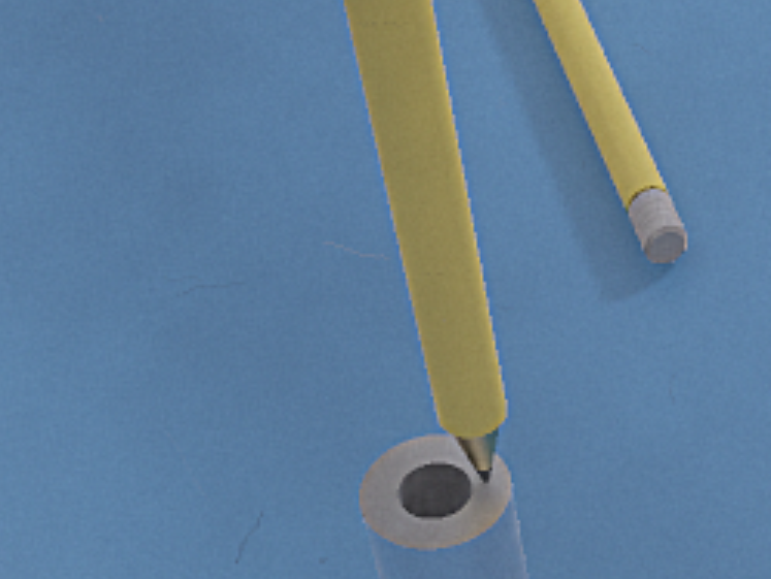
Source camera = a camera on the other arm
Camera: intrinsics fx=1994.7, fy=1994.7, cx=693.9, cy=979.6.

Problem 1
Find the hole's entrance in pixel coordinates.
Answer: (435, 490)
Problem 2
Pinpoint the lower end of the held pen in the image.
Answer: (486, 480)
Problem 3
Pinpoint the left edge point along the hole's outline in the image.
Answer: (398, 497)
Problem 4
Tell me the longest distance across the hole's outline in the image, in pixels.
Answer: 75
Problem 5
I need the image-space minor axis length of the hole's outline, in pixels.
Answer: 55
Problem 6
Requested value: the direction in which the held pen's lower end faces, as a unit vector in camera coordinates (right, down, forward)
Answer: [0.06, 0.50, 0.86]
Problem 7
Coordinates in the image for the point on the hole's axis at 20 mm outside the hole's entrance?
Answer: (413, 392)
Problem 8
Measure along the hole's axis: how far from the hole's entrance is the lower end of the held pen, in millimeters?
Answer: 0.2 mm
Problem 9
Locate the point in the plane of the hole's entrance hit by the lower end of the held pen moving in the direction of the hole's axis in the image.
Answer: (486, 480)
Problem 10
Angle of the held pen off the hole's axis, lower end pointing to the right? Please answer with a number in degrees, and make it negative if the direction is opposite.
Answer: 1
